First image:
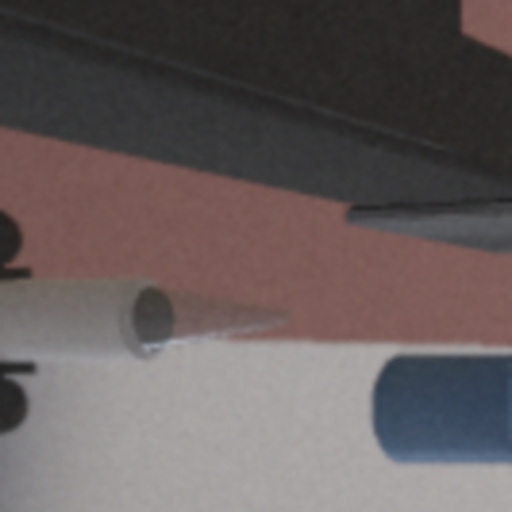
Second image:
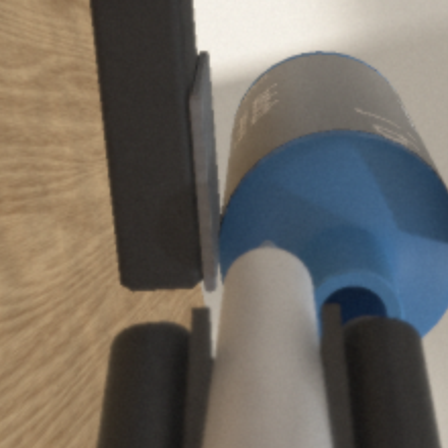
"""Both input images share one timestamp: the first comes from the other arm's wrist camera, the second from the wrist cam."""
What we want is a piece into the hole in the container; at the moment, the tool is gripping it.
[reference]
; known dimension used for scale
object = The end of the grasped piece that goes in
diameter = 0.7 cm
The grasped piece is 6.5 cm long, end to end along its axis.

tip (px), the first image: [289, 317]
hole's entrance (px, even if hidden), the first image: [399, 408]
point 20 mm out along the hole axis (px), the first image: [243, 408]
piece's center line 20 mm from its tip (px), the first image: [117, 319]
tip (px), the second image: [267, 245]
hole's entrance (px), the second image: [353, 318]
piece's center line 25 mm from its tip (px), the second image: [267, 318]
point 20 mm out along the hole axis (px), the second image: [366, 393]
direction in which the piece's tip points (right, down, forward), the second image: [-0.01, -0.19, 0.98]
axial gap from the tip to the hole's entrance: 5.8 mm
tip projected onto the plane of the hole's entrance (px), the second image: [267, 229]
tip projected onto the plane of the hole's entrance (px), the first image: [338, 316]
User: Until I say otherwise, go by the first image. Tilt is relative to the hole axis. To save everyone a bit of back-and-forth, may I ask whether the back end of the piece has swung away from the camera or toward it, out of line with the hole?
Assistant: Toward
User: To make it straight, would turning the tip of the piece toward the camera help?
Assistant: Yes
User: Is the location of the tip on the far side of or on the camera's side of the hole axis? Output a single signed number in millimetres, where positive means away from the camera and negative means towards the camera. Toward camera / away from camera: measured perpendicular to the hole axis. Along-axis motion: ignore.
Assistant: -11.6
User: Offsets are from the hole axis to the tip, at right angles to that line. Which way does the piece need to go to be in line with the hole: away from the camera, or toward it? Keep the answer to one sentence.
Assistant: It needs to go away from the camera.
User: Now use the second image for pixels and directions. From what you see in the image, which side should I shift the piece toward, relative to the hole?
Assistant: The right
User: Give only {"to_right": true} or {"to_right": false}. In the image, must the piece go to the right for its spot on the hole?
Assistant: {"to_right": true}
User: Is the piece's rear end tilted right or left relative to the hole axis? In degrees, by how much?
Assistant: 0°
